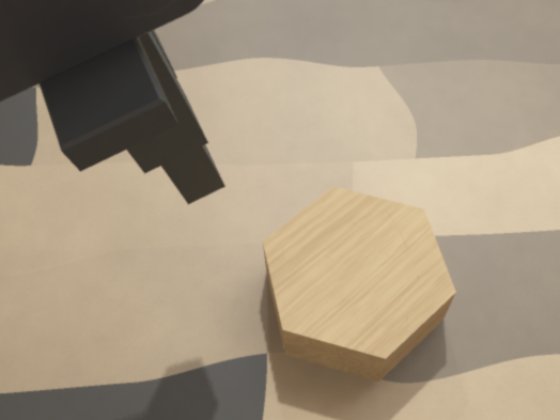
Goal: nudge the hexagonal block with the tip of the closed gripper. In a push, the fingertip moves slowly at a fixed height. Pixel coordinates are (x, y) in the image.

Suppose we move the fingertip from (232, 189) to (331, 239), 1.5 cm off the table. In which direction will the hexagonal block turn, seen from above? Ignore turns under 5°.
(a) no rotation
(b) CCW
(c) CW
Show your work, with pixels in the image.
In the image, it goes mostly right.
The center of mass is at (355, 281). Projected to the push's height, it's at (355, 276).
The push's line passes above the center of mass.
Pushing right, above the center of mass, turns it clockwise.
Answer: c
